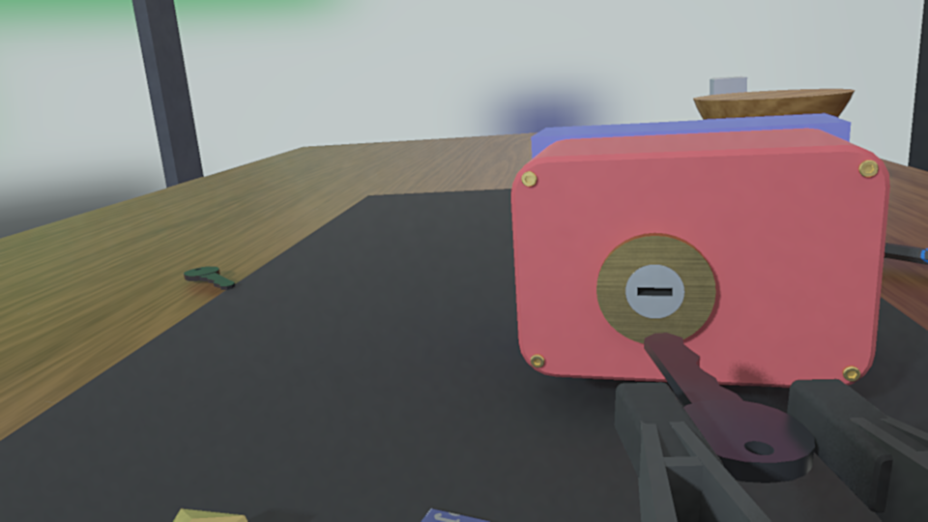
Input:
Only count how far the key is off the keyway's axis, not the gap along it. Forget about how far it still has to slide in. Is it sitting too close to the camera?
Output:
Yes
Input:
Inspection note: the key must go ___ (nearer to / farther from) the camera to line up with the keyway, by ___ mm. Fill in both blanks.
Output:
Farther from, 2.4 mm
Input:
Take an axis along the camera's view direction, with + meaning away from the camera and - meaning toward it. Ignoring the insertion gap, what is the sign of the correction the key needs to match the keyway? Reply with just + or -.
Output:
+
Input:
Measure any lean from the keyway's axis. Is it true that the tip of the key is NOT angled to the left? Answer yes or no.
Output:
no
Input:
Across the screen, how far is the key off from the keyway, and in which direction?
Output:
1.3 mm to the right
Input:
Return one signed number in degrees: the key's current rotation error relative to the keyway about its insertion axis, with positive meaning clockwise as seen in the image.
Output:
3
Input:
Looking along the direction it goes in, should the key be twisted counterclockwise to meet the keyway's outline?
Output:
Yes.
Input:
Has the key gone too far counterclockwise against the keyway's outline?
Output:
No
